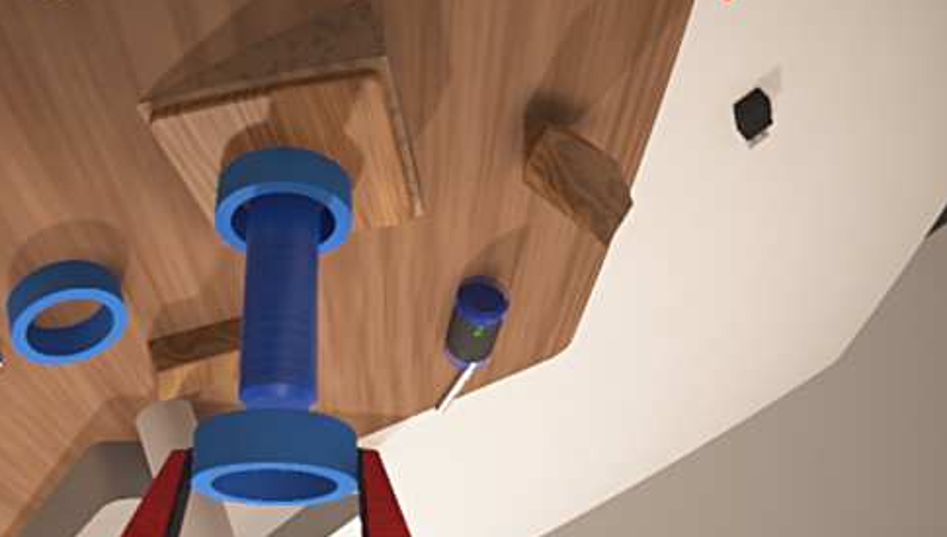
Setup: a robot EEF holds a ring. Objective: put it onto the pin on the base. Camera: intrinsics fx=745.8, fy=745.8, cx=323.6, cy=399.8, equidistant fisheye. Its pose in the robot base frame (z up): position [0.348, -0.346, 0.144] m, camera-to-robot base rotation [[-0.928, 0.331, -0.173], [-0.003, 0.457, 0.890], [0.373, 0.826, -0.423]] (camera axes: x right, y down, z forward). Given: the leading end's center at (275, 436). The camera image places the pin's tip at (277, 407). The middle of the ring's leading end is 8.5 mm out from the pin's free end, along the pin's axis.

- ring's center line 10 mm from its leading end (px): (274, 481)
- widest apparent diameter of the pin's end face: 63 px
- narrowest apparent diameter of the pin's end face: 22 px
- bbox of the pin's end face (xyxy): [246, 395, 309, 417]
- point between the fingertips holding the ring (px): (275, 458)
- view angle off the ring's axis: 71 degrees
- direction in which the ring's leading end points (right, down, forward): [0.00, -0.93, 0.37]
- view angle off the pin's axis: 69 degrees
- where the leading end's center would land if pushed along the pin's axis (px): (276, 399)
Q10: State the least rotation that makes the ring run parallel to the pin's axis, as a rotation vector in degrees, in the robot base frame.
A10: [0, 0, 0]
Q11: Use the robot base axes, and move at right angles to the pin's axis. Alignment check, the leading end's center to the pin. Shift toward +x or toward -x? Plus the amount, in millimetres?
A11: 0 mm
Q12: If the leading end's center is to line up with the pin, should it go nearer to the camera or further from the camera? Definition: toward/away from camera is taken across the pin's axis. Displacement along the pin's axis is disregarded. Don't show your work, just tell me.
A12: further
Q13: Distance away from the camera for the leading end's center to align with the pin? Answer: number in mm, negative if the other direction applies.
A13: 4
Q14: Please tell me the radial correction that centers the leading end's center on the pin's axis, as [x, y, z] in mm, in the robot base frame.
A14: [-0.3, 4.4, -0.3]
